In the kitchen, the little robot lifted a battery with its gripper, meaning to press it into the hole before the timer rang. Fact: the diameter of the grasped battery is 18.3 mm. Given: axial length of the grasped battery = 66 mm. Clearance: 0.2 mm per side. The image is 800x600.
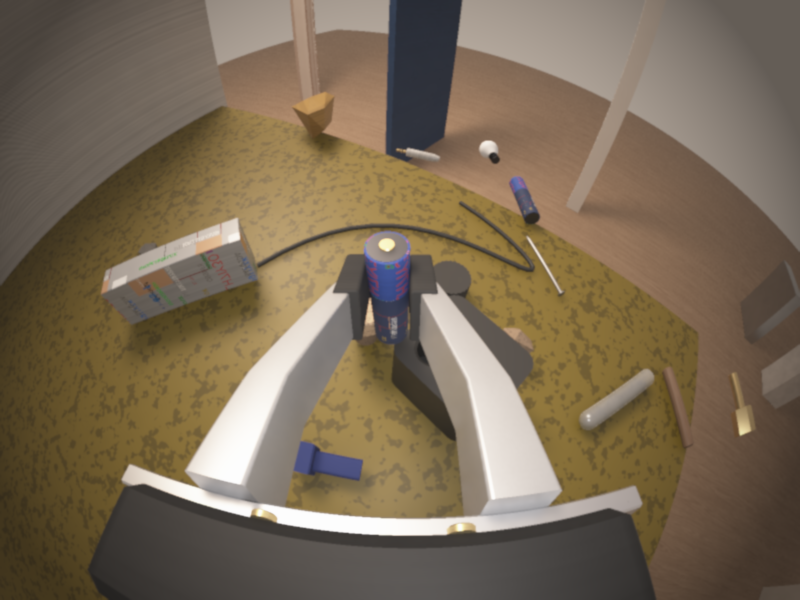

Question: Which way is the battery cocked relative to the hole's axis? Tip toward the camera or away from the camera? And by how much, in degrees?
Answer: Toward, 1 degree

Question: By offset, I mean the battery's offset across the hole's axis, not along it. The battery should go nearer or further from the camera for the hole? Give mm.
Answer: Nearer, 2.9 mm.

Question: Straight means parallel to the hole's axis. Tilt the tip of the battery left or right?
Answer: Left

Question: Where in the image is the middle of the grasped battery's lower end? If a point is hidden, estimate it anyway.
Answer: (391, 330)

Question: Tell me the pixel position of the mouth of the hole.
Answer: (433, 348)

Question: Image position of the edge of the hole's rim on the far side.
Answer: (436, 334)

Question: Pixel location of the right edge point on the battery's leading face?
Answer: (407, 332)

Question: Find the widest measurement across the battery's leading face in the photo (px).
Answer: 33 px

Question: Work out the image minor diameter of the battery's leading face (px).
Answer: 28 px

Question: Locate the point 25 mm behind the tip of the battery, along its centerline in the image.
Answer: (390, 304)

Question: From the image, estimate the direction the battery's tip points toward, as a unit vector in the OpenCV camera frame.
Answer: [0.03, 0.58, 0.82]

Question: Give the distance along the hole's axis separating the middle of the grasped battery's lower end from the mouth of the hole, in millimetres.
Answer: 7.0 mm

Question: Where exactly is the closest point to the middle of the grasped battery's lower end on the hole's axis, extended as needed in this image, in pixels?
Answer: (435, 343)

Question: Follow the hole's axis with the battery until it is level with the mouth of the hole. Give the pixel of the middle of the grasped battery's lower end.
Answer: (391, 336)
